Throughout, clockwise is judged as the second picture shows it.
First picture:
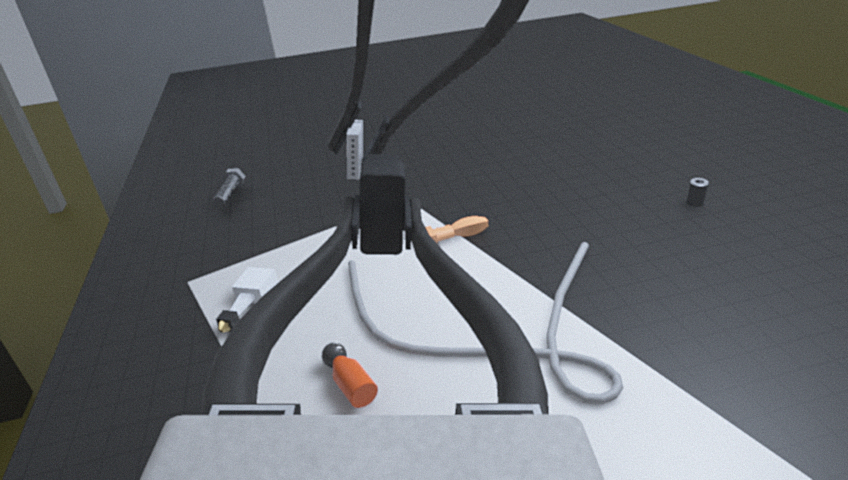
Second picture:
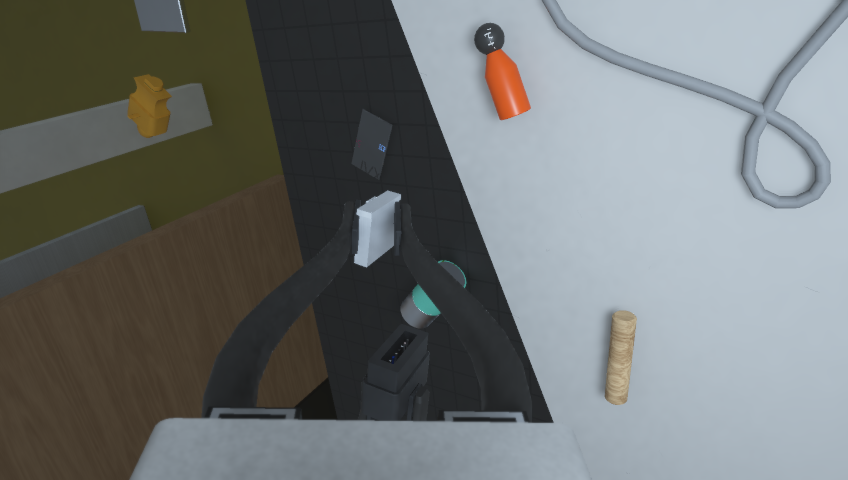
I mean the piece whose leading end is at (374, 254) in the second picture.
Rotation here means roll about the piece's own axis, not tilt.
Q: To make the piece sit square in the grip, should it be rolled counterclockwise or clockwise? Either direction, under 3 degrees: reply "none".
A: Counterclockwise
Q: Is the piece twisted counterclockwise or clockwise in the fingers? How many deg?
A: Clockwise, 27 degrees
